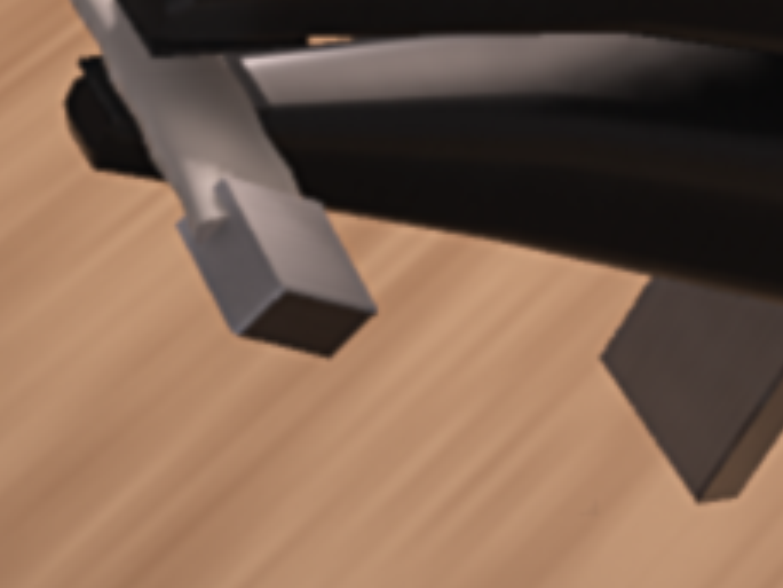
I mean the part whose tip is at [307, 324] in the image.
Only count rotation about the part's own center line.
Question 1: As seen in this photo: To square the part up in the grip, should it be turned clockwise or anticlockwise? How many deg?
19° anticlockwise
